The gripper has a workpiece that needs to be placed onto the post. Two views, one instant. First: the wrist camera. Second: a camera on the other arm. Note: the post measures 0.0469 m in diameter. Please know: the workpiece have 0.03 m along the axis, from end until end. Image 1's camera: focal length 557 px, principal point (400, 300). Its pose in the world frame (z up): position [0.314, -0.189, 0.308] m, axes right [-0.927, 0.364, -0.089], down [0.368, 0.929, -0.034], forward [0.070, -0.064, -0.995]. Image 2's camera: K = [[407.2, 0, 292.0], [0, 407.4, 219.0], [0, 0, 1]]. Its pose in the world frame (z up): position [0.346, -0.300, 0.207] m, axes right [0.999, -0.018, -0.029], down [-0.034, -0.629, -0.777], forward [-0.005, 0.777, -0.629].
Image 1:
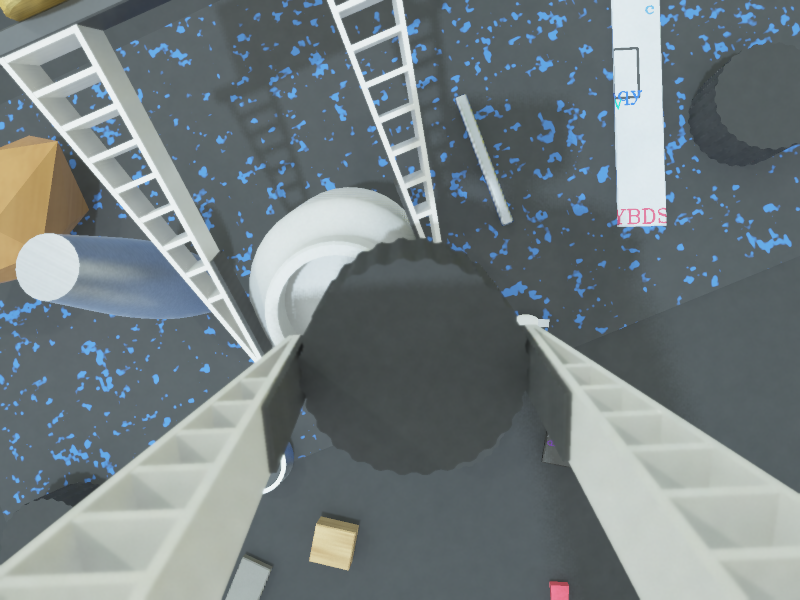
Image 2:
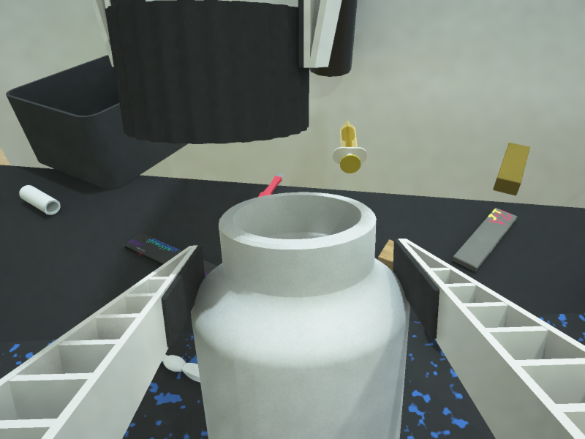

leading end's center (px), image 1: (411, 331)
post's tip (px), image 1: (337, 314)
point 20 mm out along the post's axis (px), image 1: (332, 333)
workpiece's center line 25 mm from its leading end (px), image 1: (413, 364)
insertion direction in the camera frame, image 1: [-0.03, -0.26, 0.96]
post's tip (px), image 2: (296, 213)
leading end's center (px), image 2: (219, 126)
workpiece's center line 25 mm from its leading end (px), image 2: (213, 33)
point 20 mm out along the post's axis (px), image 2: (294, 147)
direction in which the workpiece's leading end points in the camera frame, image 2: [0.00, 0.93, 0.37]
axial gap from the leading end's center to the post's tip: 25.7 mm
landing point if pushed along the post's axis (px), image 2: (227, 209)
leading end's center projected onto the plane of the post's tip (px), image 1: (407, 306)

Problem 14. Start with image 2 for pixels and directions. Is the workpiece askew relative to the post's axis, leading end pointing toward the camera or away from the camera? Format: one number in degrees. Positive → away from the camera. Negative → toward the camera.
1

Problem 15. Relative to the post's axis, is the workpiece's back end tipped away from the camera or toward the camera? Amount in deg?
toward, 1°

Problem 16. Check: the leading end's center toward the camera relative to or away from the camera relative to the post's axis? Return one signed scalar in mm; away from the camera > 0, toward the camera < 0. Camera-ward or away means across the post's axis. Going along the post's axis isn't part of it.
8.0

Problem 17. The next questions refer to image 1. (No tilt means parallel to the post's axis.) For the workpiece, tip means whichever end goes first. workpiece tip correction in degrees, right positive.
-2

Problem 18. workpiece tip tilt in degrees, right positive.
2
